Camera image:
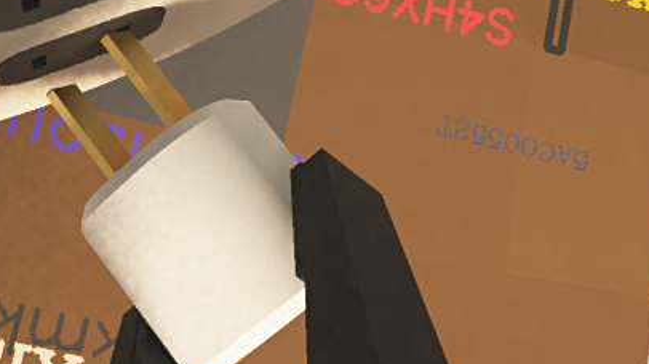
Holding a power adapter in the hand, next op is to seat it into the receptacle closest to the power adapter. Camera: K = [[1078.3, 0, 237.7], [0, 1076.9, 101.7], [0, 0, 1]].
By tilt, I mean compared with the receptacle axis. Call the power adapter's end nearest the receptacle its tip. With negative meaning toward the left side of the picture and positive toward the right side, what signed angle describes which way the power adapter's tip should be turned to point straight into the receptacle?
+15°

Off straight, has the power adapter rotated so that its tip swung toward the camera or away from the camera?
Away from the camera

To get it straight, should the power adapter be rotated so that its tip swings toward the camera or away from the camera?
Toward the camera

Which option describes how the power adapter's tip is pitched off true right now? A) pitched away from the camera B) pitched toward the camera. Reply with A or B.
A
